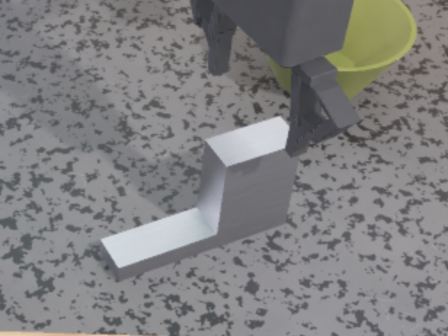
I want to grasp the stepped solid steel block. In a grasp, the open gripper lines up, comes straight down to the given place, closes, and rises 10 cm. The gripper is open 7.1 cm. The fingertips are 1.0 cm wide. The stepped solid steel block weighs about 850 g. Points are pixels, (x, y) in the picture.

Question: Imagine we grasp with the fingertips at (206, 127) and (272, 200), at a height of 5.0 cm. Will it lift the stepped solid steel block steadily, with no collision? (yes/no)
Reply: yes
